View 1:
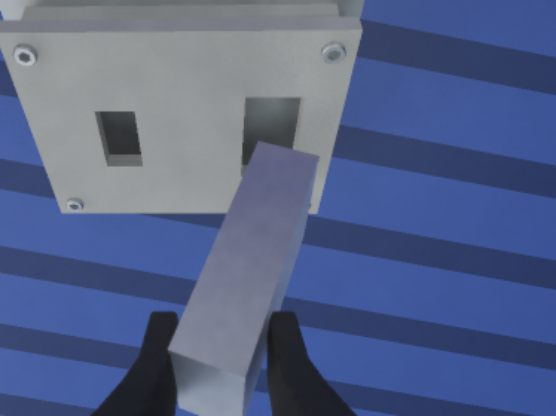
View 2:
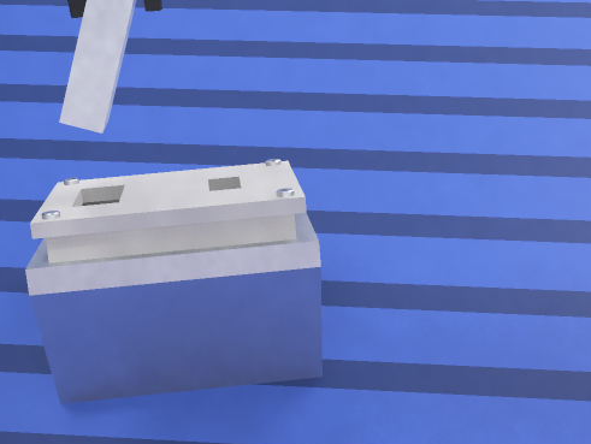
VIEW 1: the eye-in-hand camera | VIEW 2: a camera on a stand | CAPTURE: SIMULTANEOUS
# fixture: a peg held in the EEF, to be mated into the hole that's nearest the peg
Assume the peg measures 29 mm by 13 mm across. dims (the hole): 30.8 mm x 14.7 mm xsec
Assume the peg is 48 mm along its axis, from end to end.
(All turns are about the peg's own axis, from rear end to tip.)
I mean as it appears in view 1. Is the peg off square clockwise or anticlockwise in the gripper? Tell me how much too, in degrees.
0°
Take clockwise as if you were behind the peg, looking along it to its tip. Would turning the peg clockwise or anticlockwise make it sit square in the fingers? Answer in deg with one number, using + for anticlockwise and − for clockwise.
0
